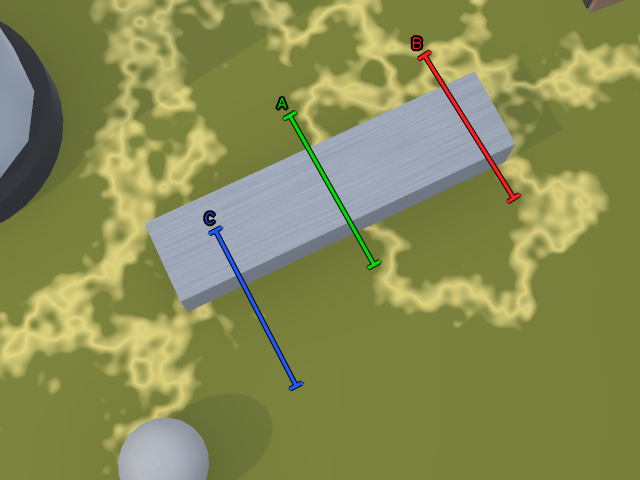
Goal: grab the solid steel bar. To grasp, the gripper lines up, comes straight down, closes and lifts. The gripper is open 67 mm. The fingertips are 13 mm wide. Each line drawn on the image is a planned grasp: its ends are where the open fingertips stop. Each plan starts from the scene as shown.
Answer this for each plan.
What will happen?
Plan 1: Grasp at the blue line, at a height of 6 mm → A finger hits the solid steel bar on the way in.
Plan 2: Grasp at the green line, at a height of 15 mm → It's held firmly, and lifts cleanly.
